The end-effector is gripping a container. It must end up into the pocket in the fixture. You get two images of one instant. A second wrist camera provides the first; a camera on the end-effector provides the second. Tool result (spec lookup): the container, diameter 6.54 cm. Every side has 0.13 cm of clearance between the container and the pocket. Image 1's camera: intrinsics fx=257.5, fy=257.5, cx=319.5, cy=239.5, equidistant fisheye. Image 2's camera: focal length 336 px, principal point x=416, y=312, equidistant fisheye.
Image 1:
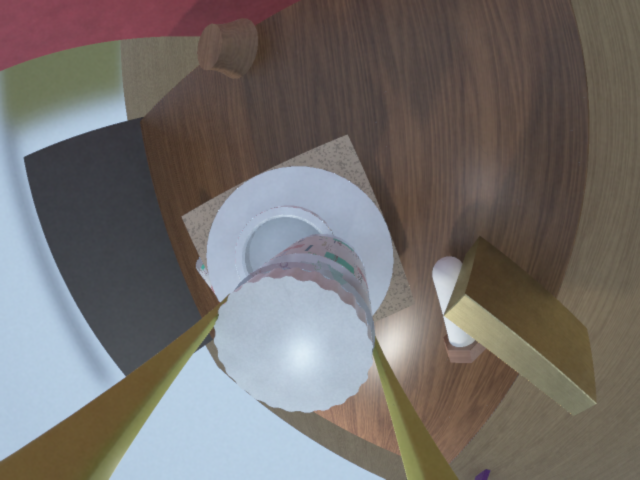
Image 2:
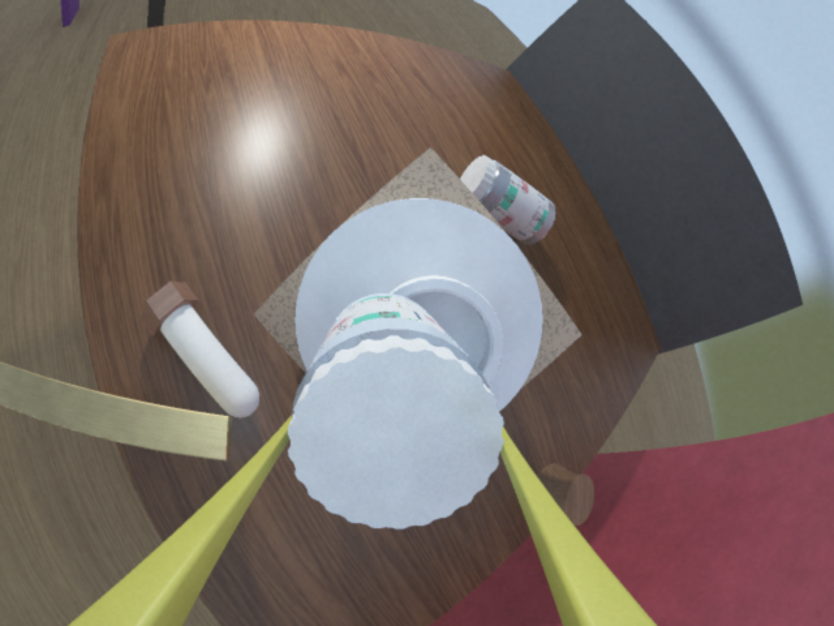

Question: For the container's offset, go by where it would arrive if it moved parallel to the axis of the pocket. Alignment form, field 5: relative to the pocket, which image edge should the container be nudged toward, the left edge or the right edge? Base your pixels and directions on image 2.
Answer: Right edge
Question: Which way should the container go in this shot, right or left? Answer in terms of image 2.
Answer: It should go right.
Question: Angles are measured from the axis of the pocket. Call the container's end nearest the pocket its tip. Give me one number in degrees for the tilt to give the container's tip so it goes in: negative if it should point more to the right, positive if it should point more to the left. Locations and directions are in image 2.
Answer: -7°
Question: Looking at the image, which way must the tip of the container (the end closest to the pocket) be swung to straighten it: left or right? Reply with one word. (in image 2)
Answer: right
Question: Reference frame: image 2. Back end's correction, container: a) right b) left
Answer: b
